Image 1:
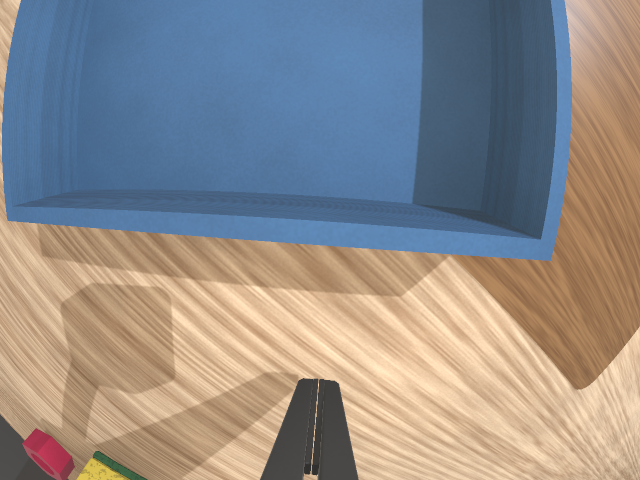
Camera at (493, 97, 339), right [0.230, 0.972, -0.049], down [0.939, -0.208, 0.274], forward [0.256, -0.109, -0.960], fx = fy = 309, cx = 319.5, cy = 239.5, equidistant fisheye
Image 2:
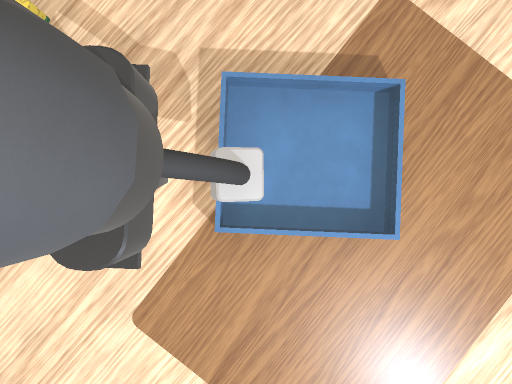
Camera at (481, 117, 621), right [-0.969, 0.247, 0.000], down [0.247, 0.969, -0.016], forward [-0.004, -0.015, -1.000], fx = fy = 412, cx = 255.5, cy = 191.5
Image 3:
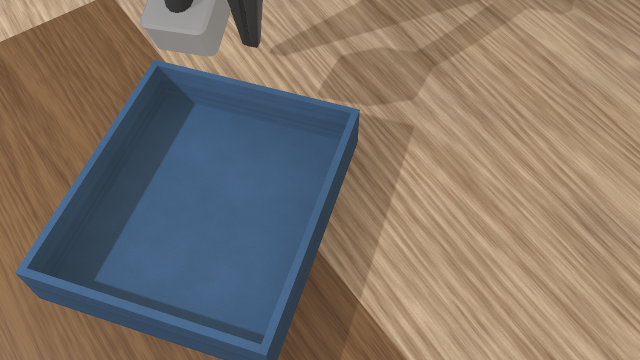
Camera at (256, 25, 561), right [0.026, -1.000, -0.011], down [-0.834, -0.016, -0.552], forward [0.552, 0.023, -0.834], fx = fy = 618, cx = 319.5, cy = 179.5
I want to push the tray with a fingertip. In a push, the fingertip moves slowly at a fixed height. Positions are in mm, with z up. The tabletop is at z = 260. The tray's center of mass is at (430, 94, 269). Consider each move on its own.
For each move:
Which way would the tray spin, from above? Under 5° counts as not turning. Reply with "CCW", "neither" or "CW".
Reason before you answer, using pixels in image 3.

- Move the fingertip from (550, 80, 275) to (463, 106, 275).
Center of mass: (208, 205)
Path: (251, 44) to (193, 152)
Looking along the push, its line passes 21 mm right of the center of mass.
Pushing on the right turns it counterclockwise.
Answer: CCW

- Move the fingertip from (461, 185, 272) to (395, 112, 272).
Center of mass: (208, 205)
Path: (59, 155) to (165, 261)
Looking along the push, its line passes 38 mm right of the center of mass.
Pushing on the right turns it counterclockwise.
Answer: CCW

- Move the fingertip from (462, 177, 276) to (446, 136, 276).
Center of mass: (208, 205)
Path: (69, 150) to (135, 174)
Looking along the push, its line passes 1 mm right of the center of mass.
That leaves almost no lever to turn it.
Answer: neither

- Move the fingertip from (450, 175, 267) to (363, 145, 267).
Center of mass: (208, 205)
Path: (74, 176) to (90, 323)
Looking along the push, its line passes 70 mm right of the center of mass.
Pushing on the right turns it counterclockwise.
Answer: CCW

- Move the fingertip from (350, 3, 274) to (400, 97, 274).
Center of mass: (208, 205)
Path: (378, 349) to (193, 250)
Looking along the push, its line passes 28 mm left of the center of mass.
Pushing on the left turns it clockwise.
Answer: CW
